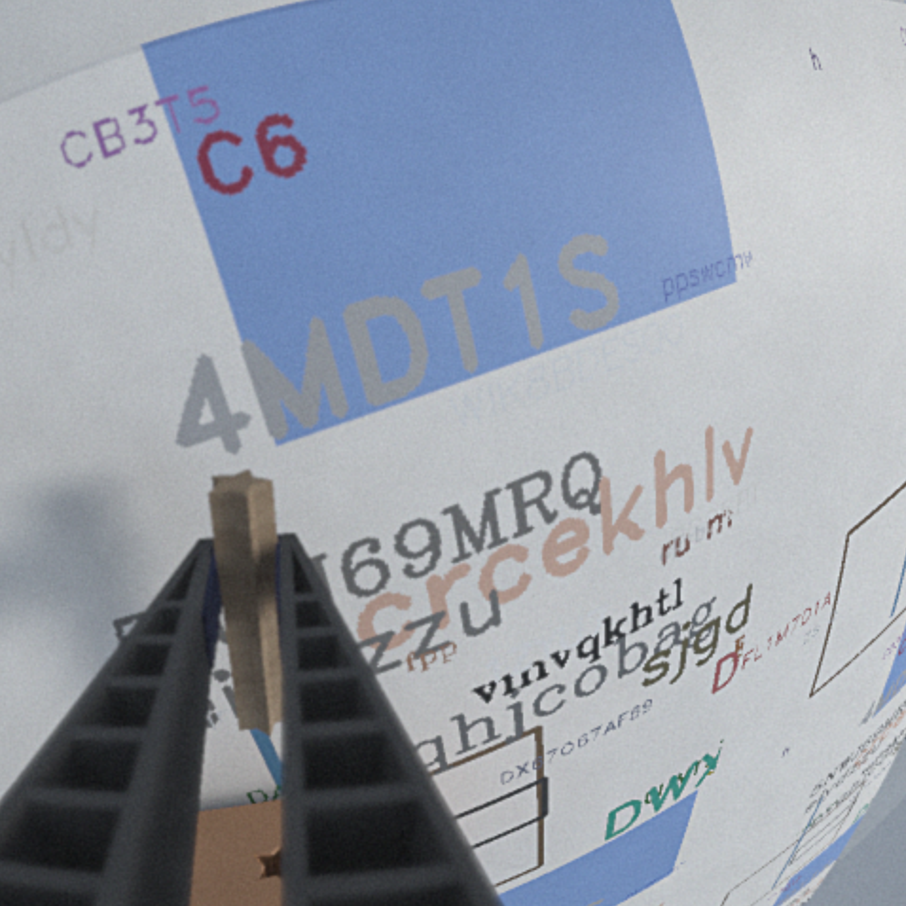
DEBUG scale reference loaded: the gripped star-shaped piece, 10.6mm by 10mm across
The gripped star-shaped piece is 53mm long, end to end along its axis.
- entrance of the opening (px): (278, 863)
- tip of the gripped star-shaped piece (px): (262, 719)
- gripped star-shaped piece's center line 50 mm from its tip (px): (239, 498)
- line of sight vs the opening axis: 33°
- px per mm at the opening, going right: 4.3
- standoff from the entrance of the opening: 42.6 mm
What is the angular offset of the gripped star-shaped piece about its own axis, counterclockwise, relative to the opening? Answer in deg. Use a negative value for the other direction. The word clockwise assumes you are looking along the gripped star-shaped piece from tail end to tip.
-8
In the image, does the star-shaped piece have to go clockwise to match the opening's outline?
No.
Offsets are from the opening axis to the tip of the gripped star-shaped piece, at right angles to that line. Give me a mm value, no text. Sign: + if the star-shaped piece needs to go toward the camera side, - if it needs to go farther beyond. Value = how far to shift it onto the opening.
7.5
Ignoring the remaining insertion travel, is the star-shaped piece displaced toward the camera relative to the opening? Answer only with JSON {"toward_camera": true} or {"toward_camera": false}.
{"toward_camera": false}
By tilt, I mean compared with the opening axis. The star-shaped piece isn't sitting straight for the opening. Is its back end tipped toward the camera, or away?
Toward
